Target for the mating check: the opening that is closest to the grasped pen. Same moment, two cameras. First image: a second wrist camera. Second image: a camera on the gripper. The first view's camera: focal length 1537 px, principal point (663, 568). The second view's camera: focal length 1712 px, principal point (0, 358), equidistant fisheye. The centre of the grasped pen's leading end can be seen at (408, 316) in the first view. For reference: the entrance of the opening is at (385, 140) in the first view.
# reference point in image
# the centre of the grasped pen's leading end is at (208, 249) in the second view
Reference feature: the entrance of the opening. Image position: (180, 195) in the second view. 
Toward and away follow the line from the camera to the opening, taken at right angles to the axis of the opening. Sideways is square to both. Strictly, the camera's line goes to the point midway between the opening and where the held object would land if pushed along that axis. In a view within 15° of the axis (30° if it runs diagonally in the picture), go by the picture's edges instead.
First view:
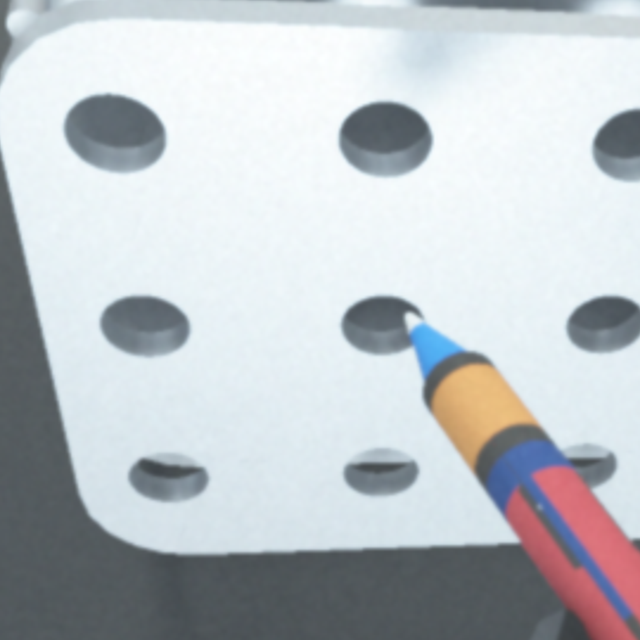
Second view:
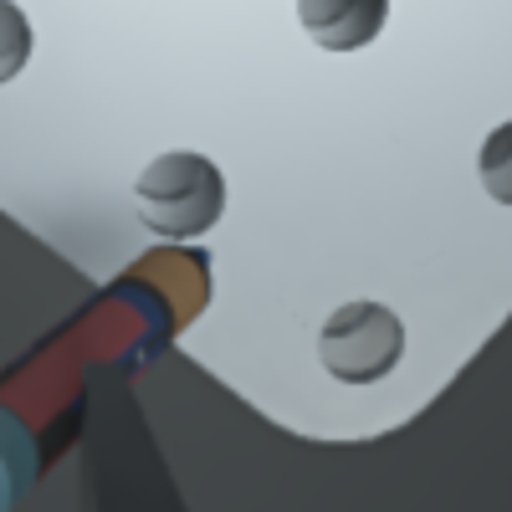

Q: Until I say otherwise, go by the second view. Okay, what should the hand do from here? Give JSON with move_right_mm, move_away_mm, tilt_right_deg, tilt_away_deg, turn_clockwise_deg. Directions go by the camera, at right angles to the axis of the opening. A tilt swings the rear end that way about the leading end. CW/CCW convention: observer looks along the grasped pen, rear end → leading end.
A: {"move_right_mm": -0.8, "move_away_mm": 1.6, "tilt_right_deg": 19, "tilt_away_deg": 10, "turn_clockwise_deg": 0}
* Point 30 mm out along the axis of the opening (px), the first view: (398, 284)
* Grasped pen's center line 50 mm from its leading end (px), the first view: (574, 541)
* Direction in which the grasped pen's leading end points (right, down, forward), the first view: [-0.48, -0.61, 0.63]
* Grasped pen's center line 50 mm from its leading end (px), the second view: (84, 364)
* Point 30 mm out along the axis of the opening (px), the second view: (203, 252)
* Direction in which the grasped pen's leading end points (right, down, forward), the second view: [0.37, -0.29, 0.88]
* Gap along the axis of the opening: 34.6 mm
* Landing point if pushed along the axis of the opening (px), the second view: (181, 183)
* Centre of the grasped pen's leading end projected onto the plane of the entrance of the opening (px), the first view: (392, 148)
